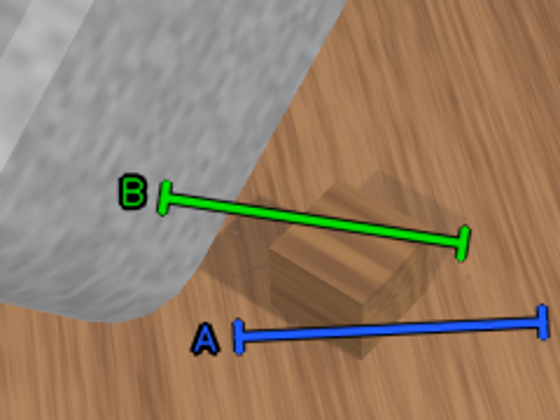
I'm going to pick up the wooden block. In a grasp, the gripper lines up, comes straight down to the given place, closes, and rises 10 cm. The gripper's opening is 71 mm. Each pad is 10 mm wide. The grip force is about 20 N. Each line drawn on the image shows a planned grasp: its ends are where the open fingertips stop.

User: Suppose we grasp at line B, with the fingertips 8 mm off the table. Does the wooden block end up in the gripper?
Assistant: No.
